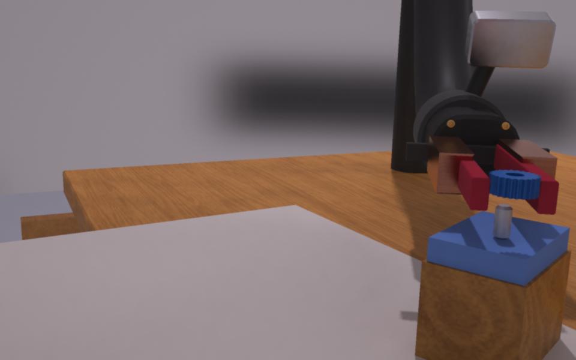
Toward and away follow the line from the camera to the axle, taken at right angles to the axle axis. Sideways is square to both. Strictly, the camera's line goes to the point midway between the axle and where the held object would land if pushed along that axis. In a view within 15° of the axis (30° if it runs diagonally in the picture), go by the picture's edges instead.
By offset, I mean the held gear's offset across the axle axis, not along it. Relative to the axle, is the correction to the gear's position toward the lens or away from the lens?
Away from the lens

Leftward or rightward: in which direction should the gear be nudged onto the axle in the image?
Leftward
